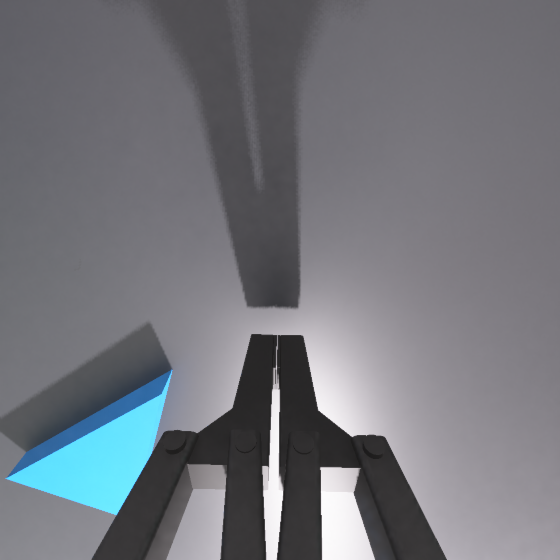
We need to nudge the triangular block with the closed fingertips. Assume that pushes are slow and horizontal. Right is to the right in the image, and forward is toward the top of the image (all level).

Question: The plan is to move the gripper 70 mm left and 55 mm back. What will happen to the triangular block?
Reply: It slides, and turns counterclockwise by about 30° (seen from above).
